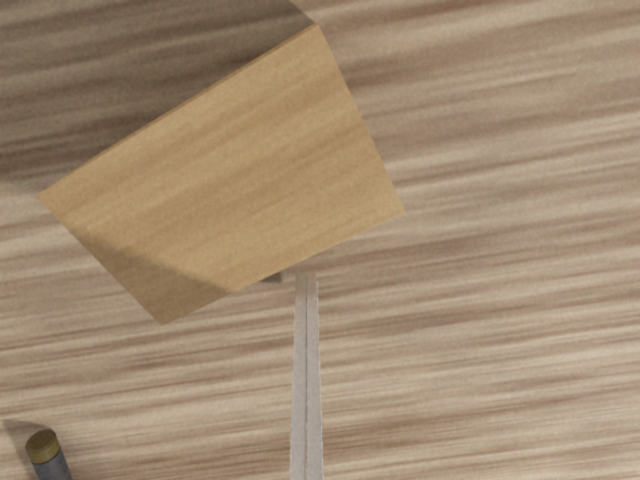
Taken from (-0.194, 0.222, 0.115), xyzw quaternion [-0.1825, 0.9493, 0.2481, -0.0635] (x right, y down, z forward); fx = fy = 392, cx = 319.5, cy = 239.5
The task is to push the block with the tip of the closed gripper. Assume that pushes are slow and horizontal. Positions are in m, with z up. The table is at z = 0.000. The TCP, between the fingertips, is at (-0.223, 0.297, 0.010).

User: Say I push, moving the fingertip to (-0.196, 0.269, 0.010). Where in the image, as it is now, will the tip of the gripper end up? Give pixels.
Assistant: (253, 194)

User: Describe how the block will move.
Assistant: It slides along with almost no turn.

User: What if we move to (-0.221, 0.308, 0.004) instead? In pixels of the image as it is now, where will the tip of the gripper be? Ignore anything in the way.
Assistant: (290, 305)

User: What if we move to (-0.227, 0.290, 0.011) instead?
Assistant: (324, 283)

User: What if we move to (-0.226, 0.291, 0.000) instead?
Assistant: (322, 266)
